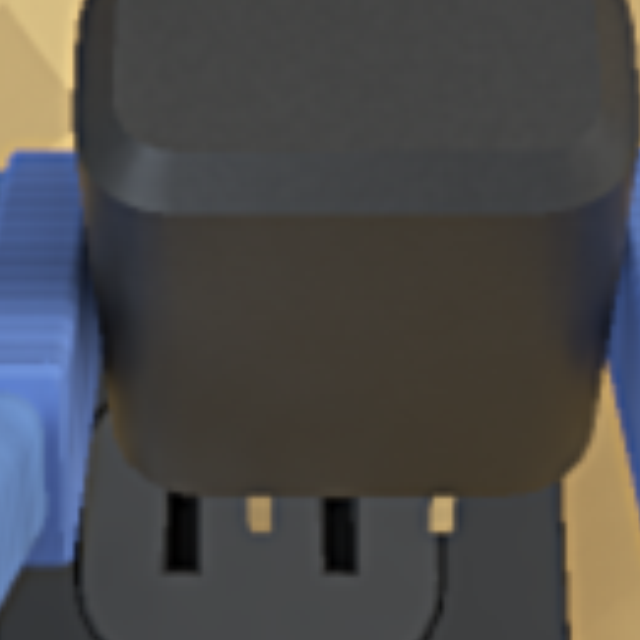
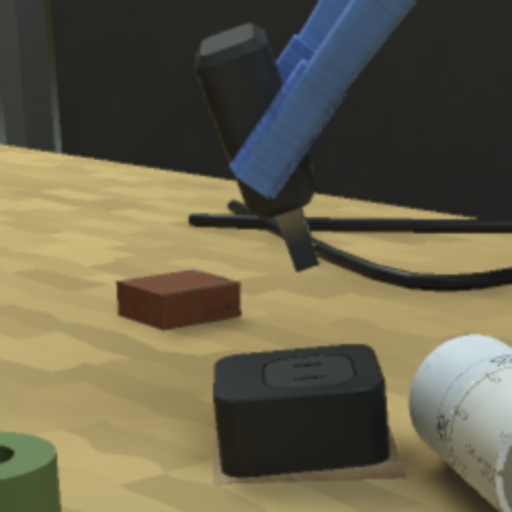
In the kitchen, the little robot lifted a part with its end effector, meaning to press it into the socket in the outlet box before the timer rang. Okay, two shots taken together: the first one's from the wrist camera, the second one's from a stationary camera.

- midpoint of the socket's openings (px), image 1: [260, 524]
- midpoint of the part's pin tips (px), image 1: [350, 491]
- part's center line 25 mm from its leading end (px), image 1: [352, 328]
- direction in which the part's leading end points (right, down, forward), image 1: [0.03, 0.63, 0.78]
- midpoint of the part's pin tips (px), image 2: [306, 261]
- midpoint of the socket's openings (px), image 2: [308, 370]
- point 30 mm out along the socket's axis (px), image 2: [298, 257]
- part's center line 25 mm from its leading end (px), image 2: [273, 169]
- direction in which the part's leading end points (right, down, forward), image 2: [0.31, 0.84, 0.44]
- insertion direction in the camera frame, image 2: [0.07, 0.93, 0.35]
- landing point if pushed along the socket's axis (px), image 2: [316, 366]
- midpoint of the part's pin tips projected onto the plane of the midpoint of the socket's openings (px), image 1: [311, 552]

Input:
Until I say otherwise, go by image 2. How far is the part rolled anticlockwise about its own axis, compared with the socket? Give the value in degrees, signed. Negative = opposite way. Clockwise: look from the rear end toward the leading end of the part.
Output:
-1

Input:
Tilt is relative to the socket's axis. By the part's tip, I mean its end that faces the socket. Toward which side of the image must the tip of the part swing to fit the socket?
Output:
Left

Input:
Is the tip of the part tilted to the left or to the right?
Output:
The tip is tilted to the right.

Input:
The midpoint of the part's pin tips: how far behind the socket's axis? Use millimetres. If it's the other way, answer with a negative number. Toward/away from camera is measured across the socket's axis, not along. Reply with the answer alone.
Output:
+4.2

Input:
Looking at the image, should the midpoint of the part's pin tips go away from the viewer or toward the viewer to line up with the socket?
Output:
toward

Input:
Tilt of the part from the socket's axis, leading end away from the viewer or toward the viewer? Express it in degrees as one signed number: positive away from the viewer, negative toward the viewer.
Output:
+6

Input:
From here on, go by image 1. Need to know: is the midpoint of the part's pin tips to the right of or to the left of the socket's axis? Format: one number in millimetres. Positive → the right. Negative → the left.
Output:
+4.1

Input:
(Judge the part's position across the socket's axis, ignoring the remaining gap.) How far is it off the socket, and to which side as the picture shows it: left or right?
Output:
4.1 mm to the right
